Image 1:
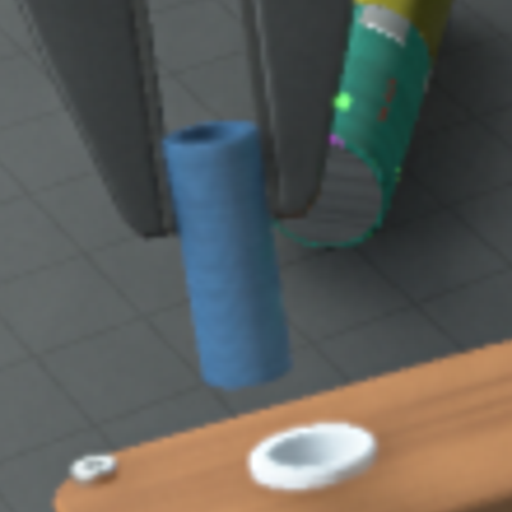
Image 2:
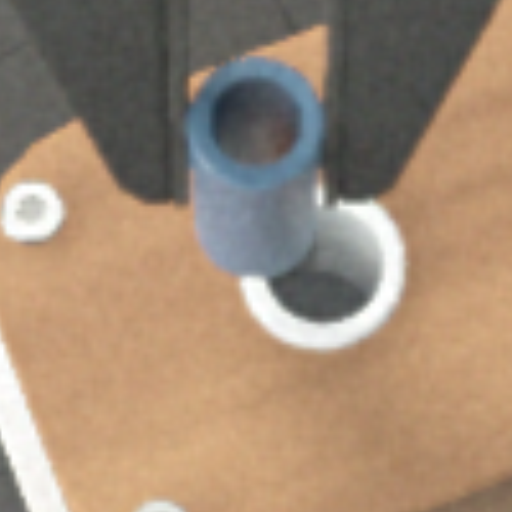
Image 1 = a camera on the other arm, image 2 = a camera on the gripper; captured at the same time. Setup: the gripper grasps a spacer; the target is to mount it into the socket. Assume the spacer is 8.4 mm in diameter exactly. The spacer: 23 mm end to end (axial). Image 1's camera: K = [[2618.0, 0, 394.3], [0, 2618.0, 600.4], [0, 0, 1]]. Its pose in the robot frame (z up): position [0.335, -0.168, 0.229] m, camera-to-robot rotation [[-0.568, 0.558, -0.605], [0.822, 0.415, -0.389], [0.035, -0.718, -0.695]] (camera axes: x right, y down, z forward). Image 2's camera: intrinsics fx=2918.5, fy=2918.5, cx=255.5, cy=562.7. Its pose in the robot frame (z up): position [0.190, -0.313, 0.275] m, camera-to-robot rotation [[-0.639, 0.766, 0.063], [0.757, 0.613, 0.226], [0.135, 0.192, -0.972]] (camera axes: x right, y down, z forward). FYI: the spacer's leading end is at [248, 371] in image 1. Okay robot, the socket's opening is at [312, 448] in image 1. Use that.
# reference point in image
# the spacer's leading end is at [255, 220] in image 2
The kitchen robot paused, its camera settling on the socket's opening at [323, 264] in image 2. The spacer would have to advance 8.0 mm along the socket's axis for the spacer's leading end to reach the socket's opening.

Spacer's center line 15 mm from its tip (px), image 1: [223, 214]
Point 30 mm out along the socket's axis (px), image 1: [265, 134]
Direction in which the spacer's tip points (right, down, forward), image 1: [0.13, 0.90, 0.42]
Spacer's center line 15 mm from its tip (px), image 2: [255, 157]
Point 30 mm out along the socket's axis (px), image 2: [335, 140]
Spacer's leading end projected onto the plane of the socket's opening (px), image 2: [255, 250]
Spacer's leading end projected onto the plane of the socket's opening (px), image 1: [261, 451]
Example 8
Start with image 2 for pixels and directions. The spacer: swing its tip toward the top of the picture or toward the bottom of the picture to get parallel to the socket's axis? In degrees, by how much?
0 degrees
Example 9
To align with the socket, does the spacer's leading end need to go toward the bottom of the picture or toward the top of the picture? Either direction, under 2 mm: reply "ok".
ok
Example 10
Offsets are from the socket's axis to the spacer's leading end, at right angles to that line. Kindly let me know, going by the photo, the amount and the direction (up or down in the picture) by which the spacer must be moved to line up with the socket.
Down, 1.0 mm
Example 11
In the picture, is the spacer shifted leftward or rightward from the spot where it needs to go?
It's shifted leftward.
